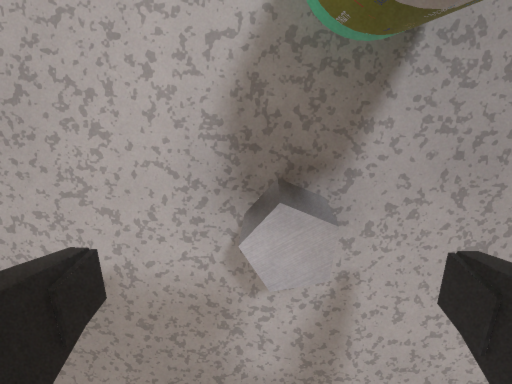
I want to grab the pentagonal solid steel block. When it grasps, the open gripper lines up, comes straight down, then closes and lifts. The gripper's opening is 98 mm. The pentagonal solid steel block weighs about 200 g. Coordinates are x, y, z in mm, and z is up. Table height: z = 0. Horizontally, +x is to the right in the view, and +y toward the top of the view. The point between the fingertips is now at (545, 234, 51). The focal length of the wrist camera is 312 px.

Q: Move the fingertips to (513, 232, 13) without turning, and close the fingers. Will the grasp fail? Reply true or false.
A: true

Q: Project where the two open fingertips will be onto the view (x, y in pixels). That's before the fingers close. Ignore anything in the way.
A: (74, 224) and (312, 226)

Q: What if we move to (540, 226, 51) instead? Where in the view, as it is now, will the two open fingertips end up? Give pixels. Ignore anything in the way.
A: (89, 295) and (417, 300)

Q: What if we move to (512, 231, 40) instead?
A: (23, 261) and (317, 265)

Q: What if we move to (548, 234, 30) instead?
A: (139, 241) and (419, 243)
